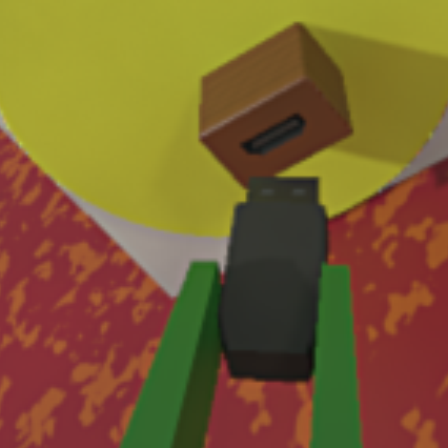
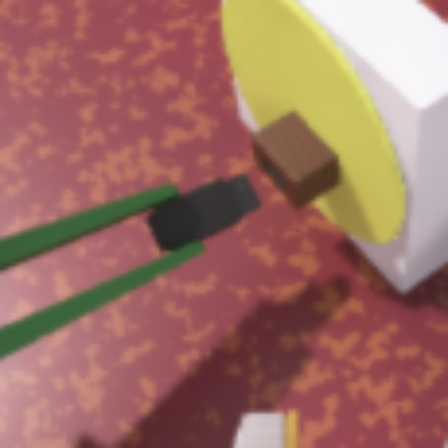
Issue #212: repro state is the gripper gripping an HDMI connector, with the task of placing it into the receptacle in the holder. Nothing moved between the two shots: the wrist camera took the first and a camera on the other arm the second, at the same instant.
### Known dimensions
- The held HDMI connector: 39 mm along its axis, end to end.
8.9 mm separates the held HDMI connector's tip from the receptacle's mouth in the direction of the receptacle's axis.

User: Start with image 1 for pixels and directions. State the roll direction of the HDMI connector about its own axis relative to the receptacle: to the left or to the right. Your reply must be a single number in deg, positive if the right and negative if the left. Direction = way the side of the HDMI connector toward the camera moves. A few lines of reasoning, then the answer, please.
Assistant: Across its tip, its midline runs from (250, 184) to (320, 185)
Matched to the receptacle, that would run from (256, 198) to (314, 171)
So it's rolled about 29° to the right
=> 29
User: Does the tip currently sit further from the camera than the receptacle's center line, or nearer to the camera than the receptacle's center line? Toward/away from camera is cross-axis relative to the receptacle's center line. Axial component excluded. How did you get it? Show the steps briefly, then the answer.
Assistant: Image 1: tip at (285, 185), receptacle at (275, 136)
Image 2: tip at (252, 190), receptacle at (274, 173)
Let g be the gap along the axis, d the offset away from image 1's camera, and s the offset to the right in image 1
s ≈ 1.3 mm
In image 1 it looks 9.1 mm out along the axis: 0.67 g + 0.74 d = 9.1
In image 2 it looks 9.8 mm out along the axis: 0.96 g + 0.29 d = 9.8
Solving: g = 8.9 mm, d = 4.2 mm
=> Further
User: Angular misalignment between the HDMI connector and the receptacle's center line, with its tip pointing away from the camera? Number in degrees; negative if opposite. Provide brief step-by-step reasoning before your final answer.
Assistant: Tip at (285, 185)
30 mm back along its center line: (272, 315)
If it were straight, that would be at (295, 322)
The difference has a component of 6.4 px nearer to the camera
At about 4.23 px/mm, that's 6.4 / 4.23 = 1.5 mm
Its tail end leans asin(1.5 / 30) = 3° that way, so its tip points further from the camera
=> 3
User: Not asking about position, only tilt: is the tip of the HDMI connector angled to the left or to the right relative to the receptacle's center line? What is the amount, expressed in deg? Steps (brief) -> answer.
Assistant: Tip at (285, 185)
30 mm back along its center line: (272, 315)
If it were straight, that would be at (295, 322)
The difference has a component of 22.0 px to the left
At about 5.96 px/mm, that's 22.0 / 5.96 = 3.7 mm
Its tail end leans asin(3.7 / 30) = 7° that way, so its tip points to the right
=> Right, 7 deg
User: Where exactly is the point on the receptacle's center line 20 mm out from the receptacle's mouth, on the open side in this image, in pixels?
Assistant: (280, 213)
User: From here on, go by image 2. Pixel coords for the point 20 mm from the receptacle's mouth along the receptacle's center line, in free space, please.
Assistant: (227, 201)
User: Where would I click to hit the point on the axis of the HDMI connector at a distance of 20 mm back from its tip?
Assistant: (203, 212)
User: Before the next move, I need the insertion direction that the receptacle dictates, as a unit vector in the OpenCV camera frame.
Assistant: [0.81, -0.50, 0.31]
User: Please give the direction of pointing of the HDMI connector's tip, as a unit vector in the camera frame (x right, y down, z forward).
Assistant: [0.85, -0.38, 0.36]
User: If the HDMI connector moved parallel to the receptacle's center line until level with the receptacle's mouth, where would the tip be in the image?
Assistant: (273, 177)
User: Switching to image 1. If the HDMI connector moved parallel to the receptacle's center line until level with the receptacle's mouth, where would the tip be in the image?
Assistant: (282, 152)
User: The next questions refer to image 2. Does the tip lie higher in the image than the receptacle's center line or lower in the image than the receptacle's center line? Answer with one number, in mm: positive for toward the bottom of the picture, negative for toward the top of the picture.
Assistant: 1.3
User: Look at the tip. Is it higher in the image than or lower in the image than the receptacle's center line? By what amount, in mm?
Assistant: Lower, 1.3 mm
